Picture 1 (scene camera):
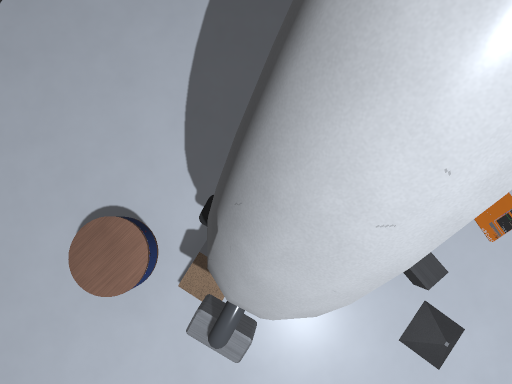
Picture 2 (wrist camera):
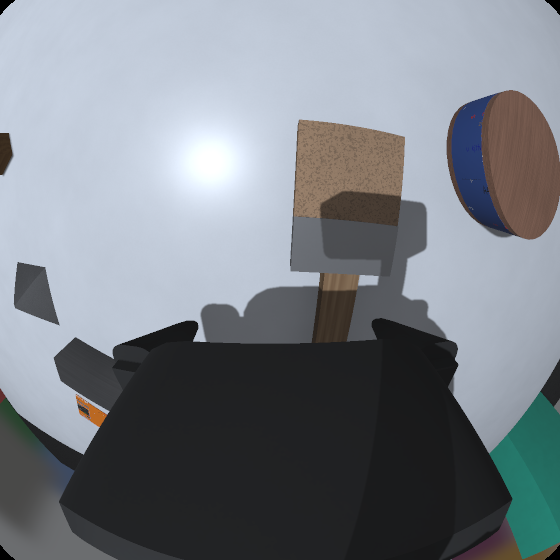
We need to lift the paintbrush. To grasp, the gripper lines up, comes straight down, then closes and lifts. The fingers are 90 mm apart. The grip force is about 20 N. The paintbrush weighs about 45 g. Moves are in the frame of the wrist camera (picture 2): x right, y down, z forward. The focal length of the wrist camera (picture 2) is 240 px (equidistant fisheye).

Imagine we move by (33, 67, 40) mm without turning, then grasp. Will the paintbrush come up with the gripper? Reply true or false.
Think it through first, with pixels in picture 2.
Open fingertips: (266, 404) and (384, 397)
Their height above the table: 6 mm
Way in: clear.
Between the pads: nothing. They close 4 mm to the side of it.
Answer: false
